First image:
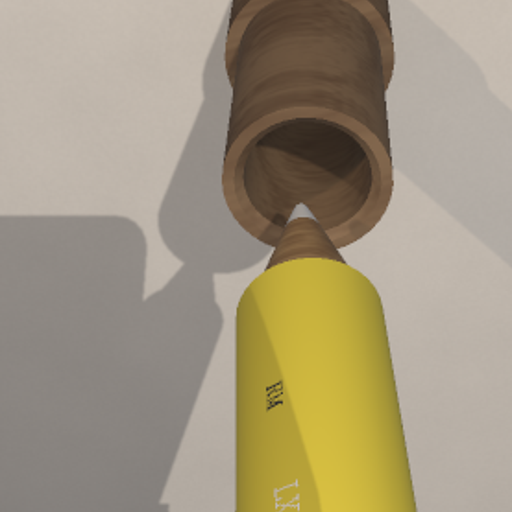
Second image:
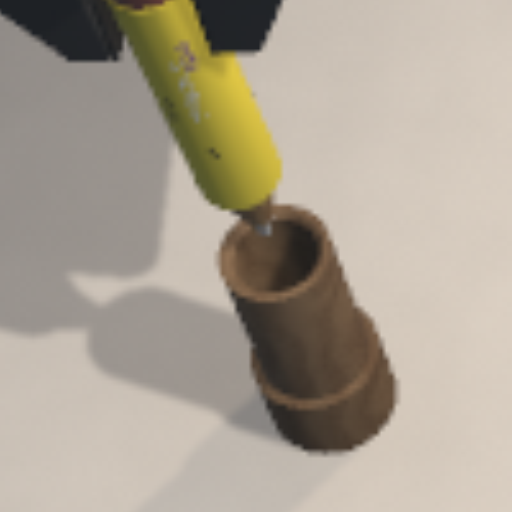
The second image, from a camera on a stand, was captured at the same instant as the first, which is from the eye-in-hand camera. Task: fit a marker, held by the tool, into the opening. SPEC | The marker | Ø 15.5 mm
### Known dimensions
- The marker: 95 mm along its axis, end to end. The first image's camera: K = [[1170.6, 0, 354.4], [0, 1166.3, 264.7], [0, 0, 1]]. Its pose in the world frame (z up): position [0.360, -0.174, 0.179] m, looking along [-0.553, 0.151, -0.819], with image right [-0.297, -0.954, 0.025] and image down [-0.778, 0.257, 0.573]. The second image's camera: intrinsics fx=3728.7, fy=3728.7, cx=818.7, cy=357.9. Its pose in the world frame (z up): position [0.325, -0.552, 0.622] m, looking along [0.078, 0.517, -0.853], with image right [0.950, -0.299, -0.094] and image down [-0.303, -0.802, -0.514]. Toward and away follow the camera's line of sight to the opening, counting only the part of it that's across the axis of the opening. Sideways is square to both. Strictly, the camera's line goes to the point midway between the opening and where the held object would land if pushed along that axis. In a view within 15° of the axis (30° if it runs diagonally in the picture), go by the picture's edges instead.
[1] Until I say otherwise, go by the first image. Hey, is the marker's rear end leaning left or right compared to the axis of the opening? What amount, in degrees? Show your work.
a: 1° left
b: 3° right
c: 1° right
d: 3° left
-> Leading end at [301, 209]
30 mm back along its center line: [314, 370]
If it were straight, that would be at [297, 369]
The difference has a component of 17.1 px right
At about 10.09 px/mm, that's 17.1 / 10.09 = 1.7 mm
Its rear end leans asin(1.7 / 30) = 3° that way, so its leading end points left
So: b

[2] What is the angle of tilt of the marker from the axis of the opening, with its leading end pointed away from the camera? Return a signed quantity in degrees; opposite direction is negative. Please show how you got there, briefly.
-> If it were straight, the marker would be seen about 32° from end-on
It's seen about 32° from end-on
Its rear end leans 32 - 32 = 0°
So: 0

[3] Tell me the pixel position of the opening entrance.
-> [307, 183]

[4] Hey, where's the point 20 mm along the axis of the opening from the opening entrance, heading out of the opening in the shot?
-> [306, 276]

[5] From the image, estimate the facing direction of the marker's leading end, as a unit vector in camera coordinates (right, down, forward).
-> [-0.08, -0.57, 0.81]

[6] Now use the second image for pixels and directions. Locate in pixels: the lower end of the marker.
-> [267, 232]

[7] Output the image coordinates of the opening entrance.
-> [274, 252]

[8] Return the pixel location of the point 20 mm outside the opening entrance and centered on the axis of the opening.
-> [250, 193]

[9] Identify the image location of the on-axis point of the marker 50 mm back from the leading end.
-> [200, 88]

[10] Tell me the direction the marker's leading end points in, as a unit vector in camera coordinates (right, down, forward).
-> [0.10, 0.46, 0.88]

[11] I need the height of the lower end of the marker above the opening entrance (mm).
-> 5.8 mm

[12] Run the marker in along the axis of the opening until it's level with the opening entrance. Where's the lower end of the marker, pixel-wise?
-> [273, 249]

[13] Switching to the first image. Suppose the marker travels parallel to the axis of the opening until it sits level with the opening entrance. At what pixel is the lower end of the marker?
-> [301, 184]

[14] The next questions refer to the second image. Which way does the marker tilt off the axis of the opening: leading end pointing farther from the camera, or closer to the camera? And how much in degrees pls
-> Farther, 3°

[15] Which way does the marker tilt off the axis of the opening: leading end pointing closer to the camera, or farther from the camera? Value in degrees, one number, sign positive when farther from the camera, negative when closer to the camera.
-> 3
